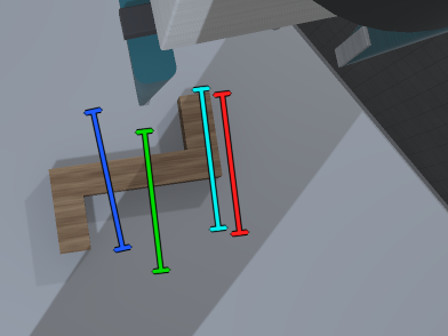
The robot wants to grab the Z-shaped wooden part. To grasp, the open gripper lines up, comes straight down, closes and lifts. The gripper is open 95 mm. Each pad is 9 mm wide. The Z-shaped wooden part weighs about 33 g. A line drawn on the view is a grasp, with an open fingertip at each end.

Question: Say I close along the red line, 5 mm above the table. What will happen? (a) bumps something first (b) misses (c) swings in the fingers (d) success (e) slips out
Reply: b
